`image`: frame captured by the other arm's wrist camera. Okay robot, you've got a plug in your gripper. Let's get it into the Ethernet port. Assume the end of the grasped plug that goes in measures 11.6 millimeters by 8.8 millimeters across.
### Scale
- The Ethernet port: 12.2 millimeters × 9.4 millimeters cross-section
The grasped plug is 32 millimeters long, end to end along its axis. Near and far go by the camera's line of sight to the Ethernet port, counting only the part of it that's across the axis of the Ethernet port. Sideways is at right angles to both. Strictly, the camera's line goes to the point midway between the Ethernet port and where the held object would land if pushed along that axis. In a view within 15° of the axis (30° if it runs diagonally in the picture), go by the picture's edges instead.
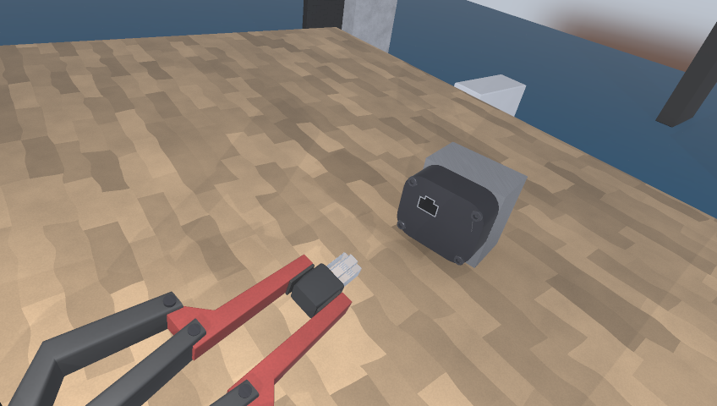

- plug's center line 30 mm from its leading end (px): (306, 299)
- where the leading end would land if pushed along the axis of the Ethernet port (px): (427, 206)
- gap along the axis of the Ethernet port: 70.4 mm
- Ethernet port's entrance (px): (427, 206)
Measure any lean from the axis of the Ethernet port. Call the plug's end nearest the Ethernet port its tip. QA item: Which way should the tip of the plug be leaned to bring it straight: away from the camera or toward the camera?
The tip should be leaned 3° away from the camera.
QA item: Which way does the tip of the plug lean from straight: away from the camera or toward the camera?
The tip leans 3° toward the camera.
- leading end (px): (351, 263)
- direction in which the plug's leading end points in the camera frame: [0.66, -0.43, 0.62]
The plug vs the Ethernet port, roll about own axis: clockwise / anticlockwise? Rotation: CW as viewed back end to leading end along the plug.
clockwise
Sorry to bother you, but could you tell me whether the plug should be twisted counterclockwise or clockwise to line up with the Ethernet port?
Counterclockwise
